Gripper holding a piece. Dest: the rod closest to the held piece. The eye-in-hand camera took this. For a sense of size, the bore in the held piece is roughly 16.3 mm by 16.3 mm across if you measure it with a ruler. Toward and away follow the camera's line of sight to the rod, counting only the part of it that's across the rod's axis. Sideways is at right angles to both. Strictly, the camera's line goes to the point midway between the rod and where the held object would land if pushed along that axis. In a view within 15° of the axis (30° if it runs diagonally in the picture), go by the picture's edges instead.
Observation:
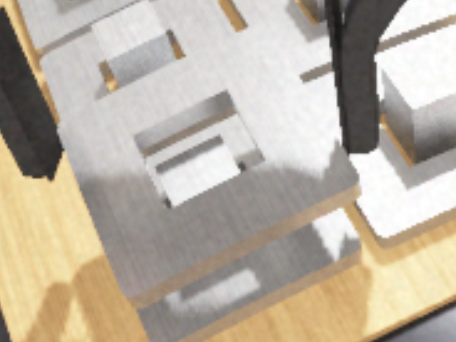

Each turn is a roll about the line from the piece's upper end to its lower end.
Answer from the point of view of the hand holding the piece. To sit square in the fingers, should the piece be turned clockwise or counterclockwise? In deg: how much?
Clockwise, 28.4°
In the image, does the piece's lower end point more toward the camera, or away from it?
Away
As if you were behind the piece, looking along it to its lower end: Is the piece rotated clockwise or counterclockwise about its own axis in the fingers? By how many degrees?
Counterclockwise, 28.4°
